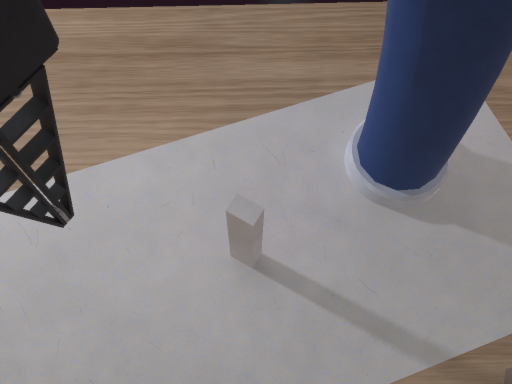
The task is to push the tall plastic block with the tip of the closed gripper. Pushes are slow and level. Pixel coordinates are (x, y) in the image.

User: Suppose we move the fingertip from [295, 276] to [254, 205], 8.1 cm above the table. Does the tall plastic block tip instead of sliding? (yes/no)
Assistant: yes
